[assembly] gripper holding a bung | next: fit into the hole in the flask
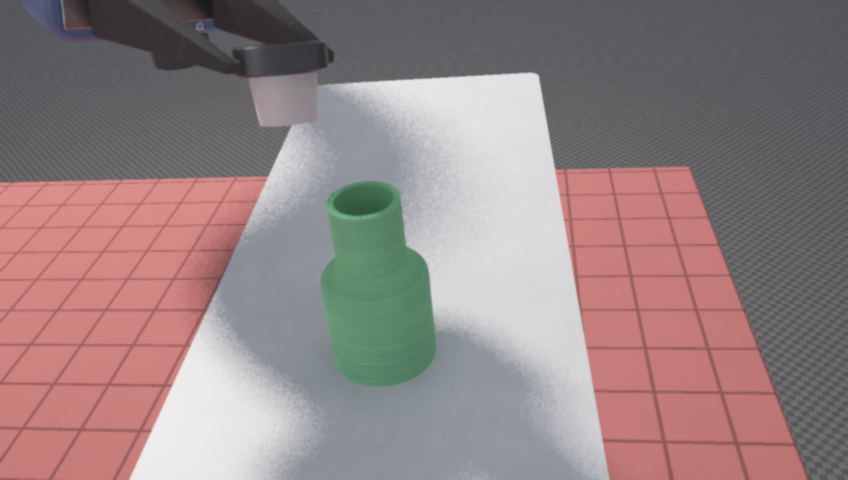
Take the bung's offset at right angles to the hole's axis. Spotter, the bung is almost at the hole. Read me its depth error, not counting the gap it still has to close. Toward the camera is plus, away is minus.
+3.3 mm

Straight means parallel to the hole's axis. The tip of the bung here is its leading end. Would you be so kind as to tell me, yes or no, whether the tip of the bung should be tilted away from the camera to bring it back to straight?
Yes

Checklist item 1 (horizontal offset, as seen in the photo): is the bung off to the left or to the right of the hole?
Left

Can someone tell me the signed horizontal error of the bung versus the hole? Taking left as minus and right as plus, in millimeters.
-29.0 mm
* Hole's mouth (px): (363, 199)
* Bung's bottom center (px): (288, 122)
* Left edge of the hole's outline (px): (332, 204)
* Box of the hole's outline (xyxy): [332, 184, 393, 215]
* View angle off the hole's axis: 60°
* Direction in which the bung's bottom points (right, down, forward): [0.08, 0.96, 0.28]
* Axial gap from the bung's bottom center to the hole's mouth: 49.1 mm
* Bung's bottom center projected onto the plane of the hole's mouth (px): (306, 212)
